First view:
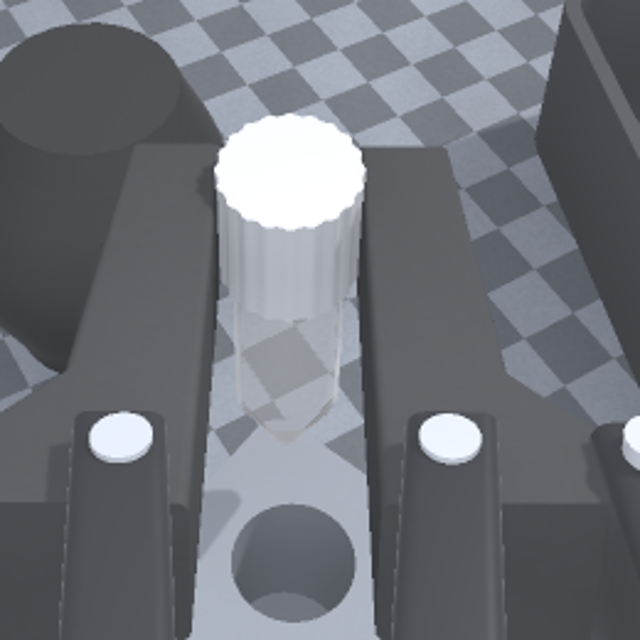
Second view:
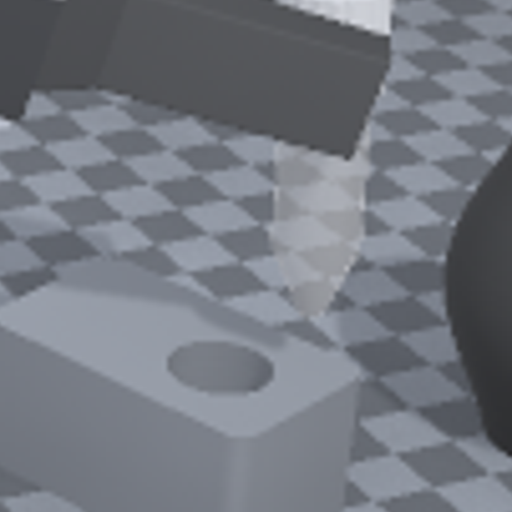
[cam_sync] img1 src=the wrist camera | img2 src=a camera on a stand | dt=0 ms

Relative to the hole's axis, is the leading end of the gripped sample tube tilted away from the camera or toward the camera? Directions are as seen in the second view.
Toward
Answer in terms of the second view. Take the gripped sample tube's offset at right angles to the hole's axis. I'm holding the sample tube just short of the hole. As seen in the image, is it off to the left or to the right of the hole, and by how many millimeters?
To the right, 10.8 mm
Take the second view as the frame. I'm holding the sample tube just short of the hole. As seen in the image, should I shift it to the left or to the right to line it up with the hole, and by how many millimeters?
To the left, 10.8 mm
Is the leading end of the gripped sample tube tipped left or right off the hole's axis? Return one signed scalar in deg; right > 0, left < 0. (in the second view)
2.5
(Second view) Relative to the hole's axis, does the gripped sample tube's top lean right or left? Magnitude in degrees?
Left, 2.5°
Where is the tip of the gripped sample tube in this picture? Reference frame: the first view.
[286, 433]
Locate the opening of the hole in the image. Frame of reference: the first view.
[293, 561]
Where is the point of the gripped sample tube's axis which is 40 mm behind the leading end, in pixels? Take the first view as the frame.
[289, 215]
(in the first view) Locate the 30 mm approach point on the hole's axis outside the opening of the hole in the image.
[308, 407]
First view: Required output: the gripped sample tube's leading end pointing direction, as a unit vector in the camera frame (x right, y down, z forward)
[-0.03, 0.75, 0.66]
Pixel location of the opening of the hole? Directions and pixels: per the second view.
[220, 367]
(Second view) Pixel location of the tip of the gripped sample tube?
[310, 314]
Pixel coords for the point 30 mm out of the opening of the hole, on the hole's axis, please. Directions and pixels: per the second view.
[242, 166]
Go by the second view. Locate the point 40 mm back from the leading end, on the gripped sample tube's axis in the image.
[331, 32]
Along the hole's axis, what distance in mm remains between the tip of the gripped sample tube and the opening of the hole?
8.4 mm
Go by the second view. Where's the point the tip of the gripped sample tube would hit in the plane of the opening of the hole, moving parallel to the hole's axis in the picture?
[303, 369]
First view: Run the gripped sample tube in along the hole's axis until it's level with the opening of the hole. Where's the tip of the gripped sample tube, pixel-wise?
[283, 474]
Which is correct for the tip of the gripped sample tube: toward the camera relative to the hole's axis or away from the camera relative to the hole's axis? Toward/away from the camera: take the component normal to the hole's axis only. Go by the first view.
Away
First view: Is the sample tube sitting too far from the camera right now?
Yes
